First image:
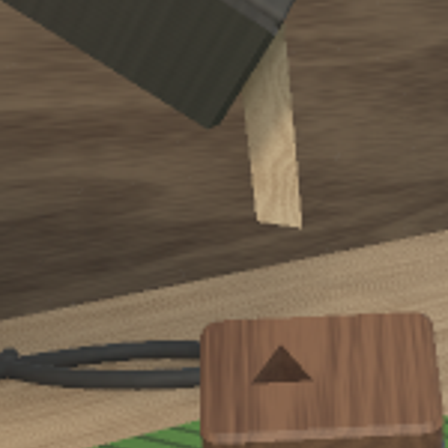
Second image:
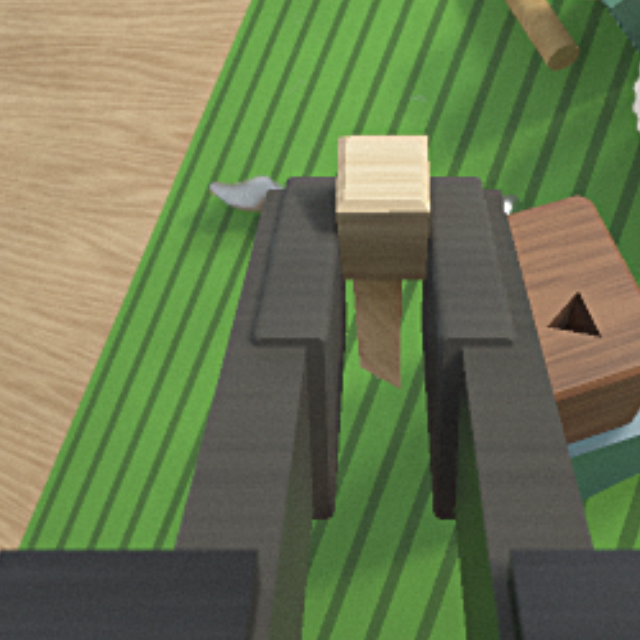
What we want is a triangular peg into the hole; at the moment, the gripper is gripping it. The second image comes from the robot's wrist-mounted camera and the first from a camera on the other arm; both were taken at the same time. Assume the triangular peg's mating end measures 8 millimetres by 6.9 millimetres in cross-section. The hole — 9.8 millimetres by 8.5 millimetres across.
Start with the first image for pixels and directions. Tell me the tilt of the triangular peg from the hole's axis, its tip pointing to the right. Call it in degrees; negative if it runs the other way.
1

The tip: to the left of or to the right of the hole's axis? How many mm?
Right, 2 mm

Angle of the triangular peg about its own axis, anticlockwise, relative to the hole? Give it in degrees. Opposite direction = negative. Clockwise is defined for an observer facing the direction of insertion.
-18

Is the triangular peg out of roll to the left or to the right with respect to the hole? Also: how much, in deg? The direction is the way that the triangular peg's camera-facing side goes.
Left, 18°

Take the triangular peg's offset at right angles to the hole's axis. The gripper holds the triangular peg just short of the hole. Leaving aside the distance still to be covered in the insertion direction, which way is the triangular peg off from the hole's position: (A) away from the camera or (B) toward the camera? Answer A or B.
A

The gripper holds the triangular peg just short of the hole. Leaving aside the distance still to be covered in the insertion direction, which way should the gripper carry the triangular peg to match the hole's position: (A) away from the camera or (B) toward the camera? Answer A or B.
B

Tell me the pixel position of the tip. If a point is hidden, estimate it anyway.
(283,216)

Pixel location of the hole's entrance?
(281,369)

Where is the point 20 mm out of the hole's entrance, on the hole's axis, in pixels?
(273,273)

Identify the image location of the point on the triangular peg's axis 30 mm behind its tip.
(268,64)

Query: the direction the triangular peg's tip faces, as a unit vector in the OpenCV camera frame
[0.00, 0.63, 0.77]

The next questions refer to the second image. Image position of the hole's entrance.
(575,318)

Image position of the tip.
(386,366)

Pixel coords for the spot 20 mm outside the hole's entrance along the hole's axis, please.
(596,262)

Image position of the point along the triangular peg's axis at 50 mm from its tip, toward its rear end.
(383,216)

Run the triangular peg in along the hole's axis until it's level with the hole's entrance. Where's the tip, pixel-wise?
(386,369)

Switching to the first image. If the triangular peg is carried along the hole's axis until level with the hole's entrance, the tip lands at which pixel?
(283,221)

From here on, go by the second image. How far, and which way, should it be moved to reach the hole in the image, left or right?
31 mm right

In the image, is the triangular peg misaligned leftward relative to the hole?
Yes

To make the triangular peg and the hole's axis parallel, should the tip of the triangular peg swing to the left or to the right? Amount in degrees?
0°
